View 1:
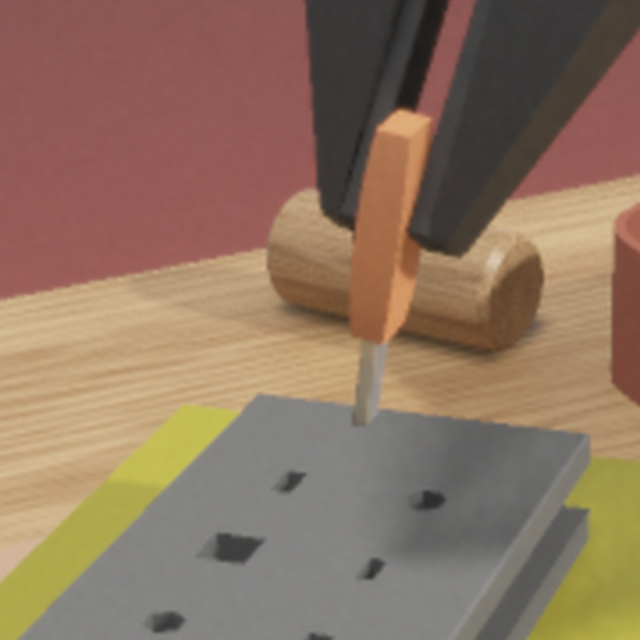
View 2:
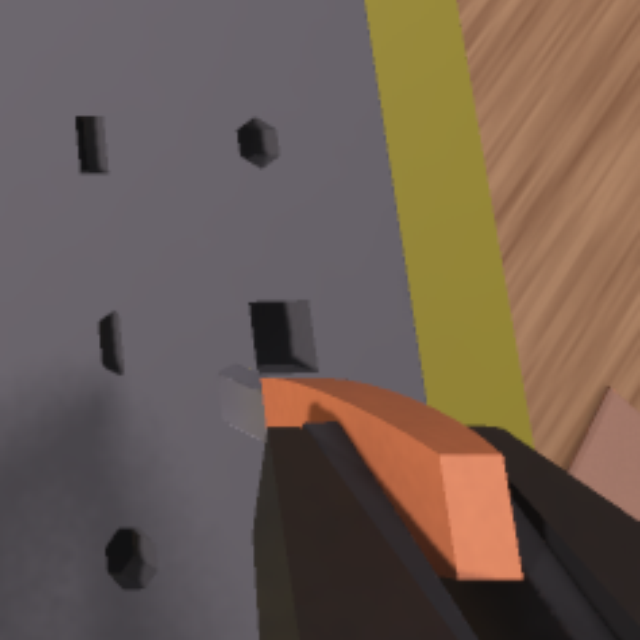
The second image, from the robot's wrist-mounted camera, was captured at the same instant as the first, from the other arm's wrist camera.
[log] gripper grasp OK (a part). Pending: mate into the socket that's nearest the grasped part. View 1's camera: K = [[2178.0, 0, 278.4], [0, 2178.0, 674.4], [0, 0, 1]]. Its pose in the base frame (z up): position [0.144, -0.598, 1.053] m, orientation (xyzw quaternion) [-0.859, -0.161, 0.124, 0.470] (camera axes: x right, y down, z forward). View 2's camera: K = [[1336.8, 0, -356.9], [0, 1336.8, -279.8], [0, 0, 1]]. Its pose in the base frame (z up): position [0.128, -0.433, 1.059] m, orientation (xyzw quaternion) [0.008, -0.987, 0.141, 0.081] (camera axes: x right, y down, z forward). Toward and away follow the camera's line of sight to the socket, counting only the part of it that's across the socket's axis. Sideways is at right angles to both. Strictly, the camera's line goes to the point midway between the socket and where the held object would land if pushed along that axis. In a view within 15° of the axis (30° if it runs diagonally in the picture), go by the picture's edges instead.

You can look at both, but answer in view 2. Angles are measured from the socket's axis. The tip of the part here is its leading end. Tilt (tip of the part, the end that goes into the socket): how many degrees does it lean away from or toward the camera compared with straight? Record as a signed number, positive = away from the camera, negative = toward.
9°
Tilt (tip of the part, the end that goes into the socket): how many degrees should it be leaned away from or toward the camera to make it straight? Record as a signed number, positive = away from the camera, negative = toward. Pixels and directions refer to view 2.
-9°
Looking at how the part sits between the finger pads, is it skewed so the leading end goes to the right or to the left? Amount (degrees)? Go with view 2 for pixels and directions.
0°
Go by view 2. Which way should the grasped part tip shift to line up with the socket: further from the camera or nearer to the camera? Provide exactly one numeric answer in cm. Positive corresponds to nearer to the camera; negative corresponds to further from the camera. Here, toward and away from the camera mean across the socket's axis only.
0.06
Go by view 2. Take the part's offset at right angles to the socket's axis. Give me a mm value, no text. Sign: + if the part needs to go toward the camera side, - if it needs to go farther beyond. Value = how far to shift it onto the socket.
0.6
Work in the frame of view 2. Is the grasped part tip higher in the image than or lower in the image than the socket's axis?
Lower
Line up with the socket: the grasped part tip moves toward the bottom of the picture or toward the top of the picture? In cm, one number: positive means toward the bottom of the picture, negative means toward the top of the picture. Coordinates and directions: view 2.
-0.09
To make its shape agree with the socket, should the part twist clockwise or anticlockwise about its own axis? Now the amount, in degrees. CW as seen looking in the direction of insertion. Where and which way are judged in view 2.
1° anticlockwise
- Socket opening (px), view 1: (371, 569)
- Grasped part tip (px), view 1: (365, 418)
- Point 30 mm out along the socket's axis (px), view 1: (359, 302)
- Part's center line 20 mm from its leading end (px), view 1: (389, 236)
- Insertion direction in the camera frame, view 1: [0.06, 0.85, 0.53]
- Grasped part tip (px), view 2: (229, 396)
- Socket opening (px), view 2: (111, 343)
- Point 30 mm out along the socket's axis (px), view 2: (338, 419)
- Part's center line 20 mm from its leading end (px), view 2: (367, 462)
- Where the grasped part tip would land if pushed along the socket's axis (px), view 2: (115, 356)
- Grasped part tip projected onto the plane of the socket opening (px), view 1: (372, 564)
